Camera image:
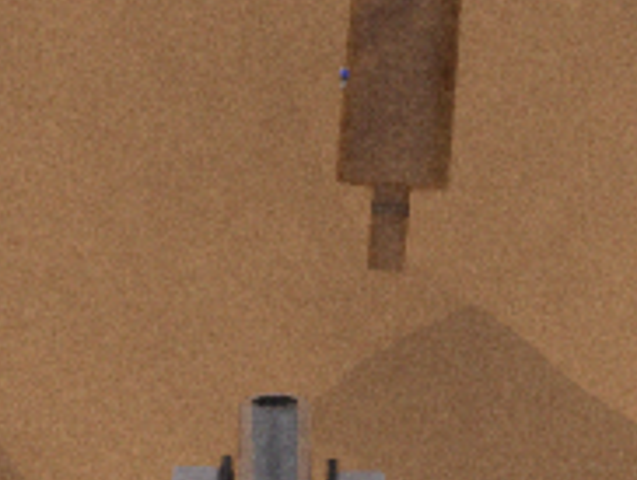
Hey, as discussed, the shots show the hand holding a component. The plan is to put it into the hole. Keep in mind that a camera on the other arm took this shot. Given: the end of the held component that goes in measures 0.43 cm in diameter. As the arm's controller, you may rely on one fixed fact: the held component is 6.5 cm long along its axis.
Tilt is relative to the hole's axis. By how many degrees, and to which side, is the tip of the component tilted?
4° to the left
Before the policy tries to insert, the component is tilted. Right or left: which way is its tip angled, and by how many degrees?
Left, 4 degrees
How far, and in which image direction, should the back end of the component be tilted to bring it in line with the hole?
4° to the left
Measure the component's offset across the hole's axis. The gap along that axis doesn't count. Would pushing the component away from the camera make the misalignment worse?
Yes
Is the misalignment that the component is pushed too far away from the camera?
Yes
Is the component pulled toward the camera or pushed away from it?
pushed
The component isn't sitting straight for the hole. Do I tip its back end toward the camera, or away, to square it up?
Toward
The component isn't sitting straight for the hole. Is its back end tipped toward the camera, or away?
Away
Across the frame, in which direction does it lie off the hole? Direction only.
right
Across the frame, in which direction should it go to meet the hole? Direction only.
left
